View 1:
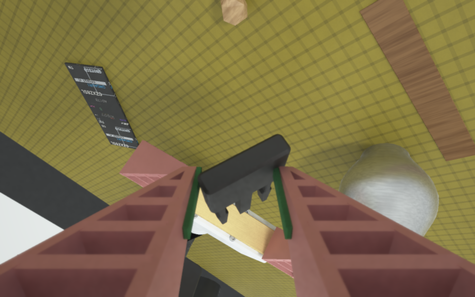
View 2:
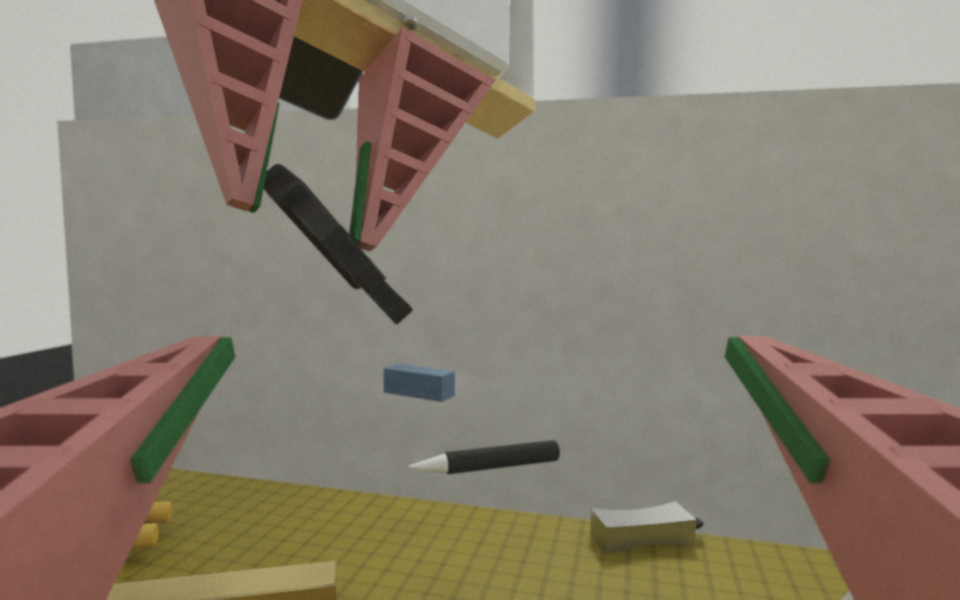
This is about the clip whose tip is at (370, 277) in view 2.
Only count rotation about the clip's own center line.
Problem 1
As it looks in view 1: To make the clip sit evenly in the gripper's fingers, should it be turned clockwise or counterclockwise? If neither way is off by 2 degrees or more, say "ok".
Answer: clockwise
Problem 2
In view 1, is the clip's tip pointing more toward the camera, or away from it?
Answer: away
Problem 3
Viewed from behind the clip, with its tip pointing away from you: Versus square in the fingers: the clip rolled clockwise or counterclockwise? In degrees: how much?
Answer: counterclockwise, 30 degrees
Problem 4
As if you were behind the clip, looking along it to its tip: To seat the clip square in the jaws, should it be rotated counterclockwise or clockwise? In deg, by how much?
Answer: clockwise, 30 degrees
